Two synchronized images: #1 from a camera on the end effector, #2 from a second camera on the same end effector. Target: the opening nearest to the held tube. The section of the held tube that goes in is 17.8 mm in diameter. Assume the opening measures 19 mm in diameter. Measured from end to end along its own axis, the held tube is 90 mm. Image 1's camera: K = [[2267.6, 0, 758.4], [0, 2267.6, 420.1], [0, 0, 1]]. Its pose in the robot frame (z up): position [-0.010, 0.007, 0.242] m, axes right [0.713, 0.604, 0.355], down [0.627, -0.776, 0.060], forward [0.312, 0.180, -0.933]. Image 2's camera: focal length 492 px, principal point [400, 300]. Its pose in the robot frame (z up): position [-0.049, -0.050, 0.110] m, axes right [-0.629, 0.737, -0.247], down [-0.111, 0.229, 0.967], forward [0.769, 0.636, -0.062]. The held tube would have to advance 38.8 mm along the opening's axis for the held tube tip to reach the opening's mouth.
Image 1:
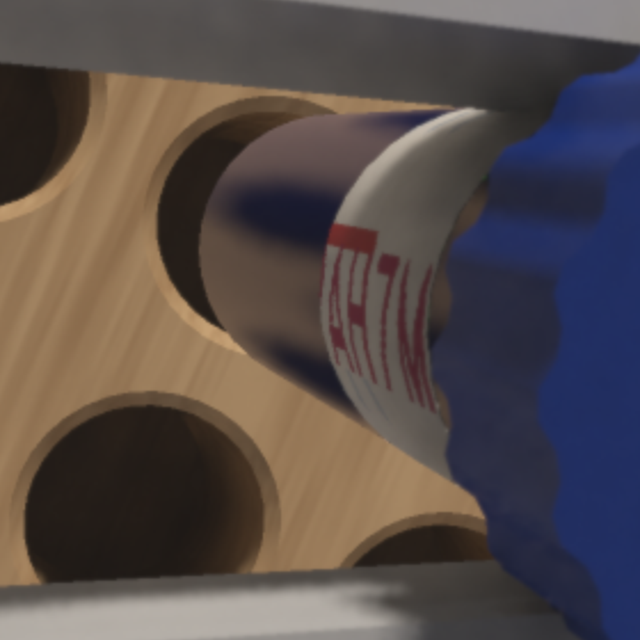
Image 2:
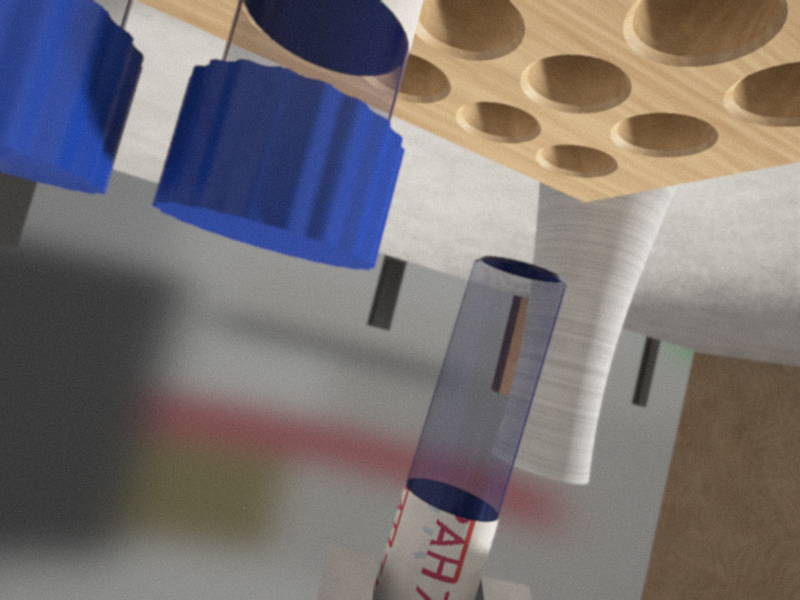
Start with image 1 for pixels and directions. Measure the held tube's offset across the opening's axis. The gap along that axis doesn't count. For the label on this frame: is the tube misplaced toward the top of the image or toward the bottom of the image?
Bottom

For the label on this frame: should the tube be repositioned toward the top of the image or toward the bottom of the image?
Top

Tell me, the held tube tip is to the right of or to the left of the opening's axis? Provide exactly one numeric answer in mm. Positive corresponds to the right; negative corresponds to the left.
-2.3

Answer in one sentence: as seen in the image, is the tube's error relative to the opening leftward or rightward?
Its error is leftward.

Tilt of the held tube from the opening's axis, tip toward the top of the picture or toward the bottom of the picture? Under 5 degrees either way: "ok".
ok

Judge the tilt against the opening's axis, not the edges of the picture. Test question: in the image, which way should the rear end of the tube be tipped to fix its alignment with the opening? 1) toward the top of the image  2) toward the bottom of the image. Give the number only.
1

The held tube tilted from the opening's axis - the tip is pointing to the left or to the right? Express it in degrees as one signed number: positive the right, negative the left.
-0.1
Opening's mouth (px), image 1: [277, 227]
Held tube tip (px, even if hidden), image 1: [335, 251]
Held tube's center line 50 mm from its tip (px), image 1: [539, 302]
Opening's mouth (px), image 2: [573, 86]
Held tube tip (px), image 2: [520, 269]
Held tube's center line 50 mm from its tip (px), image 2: [443, 526]
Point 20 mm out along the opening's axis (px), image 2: [551, 182]
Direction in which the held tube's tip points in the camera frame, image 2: [0.30, -0.95, 0.06]
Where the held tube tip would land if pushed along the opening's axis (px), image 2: [566, 78]
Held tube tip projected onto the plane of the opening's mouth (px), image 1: [249, 255]

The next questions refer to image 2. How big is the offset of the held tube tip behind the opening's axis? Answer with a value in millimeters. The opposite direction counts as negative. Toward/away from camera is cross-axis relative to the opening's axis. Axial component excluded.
-2.7
